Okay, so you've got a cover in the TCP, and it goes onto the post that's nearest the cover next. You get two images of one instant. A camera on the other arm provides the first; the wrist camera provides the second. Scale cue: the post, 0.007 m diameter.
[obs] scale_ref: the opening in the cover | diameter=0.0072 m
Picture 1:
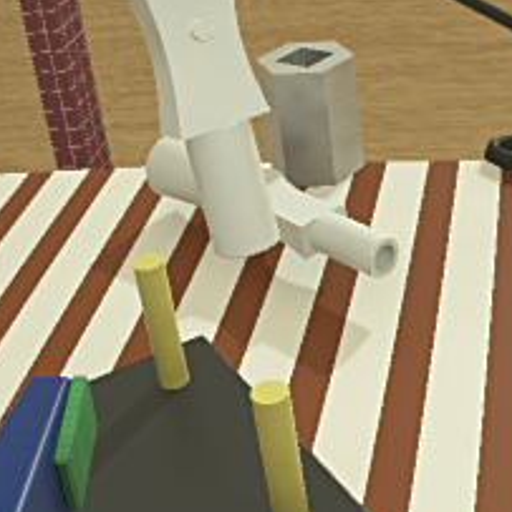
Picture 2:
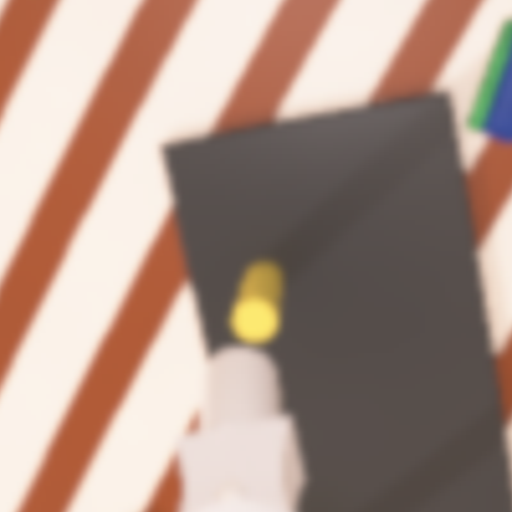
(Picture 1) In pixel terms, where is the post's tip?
(269, 391)
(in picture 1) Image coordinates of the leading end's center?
(247, 246)
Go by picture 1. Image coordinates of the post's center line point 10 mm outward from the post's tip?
(262, 346)
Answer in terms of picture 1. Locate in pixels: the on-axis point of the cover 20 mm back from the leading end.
(217, 131)
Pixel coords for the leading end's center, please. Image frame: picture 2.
(239, 380)
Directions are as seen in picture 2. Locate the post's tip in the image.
(255, 320)
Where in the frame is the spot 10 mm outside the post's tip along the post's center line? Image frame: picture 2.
(251, 335)
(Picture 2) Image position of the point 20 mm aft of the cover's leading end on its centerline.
(239, 452)
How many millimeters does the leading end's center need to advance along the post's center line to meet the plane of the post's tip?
28.9 mm
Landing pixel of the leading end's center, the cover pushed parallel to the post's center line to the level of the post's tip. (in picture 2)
(250, 333)
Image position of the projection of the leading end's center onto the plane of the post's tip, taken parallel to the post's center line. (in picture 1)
(270, 384)
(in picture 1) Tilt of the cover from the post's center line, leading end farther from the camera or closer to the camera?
closer
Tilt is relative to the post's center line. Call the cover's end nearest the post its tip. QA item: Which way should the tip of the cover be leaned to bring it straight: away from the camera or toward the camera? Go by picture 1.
The tip should be leaned 12.2° away from the camera.
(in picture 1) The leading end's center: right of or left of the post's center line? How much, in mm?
0.4 mm right
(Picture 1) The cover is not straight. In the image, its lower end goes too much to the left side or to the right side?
right
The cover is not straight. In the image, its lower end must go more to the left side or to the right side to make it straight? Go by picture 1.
left
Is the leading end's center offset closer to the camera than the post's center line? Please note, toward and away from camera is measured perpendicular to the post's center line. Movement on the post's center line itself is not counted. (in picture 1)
no
